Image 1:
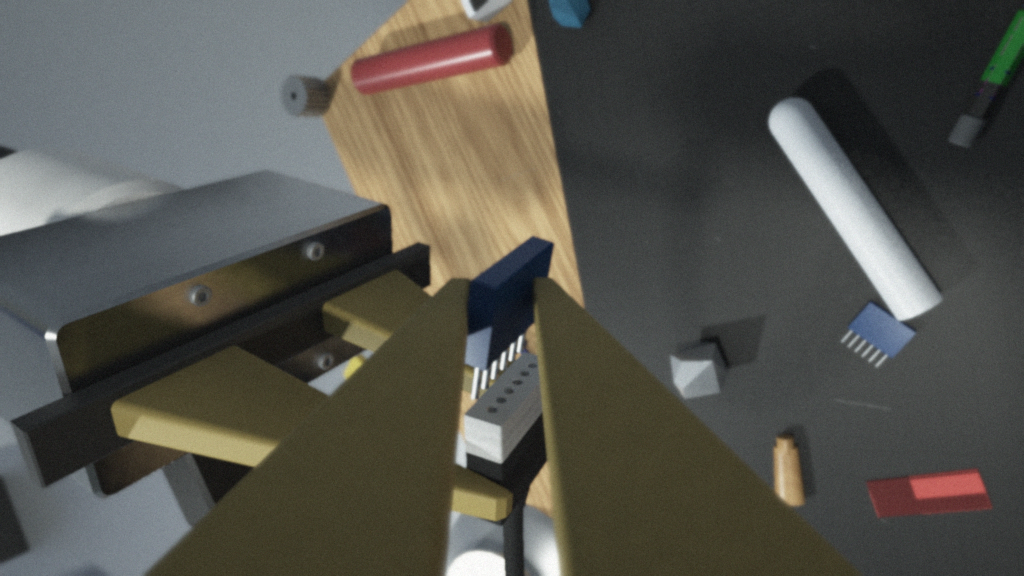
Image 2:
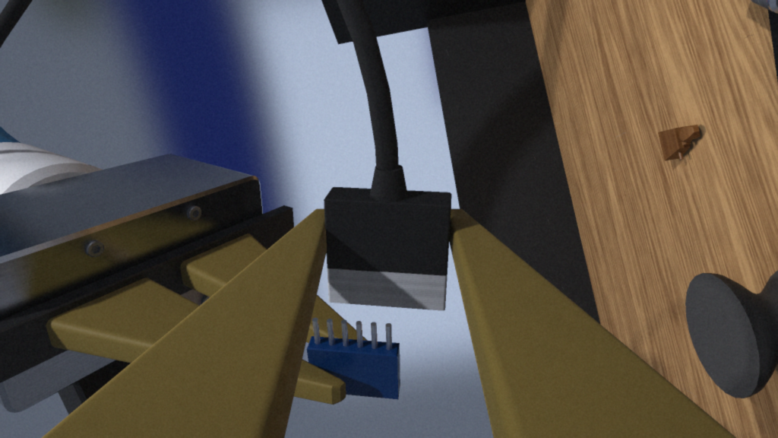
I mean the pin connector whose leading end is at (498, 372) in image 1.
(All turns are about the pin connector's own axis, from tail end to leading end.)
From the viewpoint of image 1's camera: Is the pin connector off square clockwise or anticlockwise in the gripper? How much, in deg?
Clockwise, 27 degrees

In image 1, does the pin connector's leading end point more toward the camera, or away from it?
Away

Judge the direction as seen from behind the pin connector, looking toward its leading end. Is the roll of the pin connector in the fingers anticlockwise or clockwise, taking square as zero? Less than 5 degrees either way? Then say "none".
Clockwise
